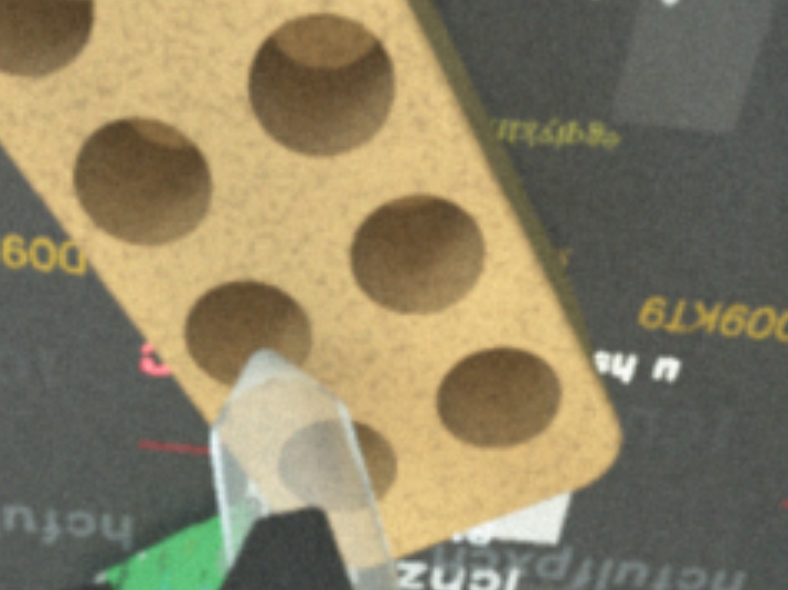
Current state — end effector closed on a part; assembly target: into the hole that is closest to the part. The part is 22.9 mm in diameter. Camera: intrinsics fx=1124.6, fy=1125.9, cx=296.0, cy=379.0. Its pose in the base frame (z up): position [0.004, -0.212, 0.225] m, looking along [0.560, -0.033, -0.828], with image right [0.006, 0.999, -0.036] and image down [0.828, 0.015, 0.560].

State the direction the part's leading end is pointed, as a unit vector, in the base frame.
[-0.05, -0.19, -0.98]

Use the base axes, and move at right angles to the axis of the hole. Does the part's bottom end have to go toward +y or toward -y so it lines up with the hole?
-y

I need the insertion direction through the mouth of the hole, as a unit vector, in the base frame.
[0.00, 0.00, -1.00]

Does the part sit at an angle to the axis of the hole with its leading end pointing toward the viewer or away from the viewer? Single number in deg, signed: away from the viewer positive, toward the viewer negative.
-1

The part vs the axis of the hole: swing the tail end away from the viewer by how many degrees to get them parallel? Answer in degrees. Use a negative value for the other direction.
-1

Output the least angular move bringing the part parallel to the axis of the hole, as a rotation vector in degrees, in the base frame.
[11, -3, 0]

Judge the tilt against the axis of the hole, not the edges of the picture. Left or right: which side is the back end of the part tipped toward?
Right

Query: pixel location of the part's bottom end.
[265, 363]

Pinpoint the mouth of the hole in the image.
[248, 336]

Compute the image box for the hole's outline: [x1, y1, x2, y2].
[183, 280, 312, 389]

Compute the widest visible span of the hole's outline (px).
129 px

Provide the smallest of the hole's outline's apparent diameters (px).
109 px

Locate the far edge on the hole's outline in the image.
[242, 389]

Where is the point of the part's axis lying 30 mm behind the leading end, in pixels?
[290, 475]

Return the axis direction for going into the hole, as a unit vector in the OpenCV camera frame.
[0.04, -0.56, 0.83]

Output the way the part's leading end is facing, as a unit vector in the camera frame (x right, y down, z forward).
[-0.15, -0.59, 0.79]

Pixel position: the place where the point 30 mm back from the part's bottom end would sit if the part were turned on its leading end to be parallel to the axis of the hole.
[253, 469]

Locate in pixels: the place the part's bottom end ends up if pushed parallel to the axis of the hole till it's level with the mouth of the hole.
[267, 341]
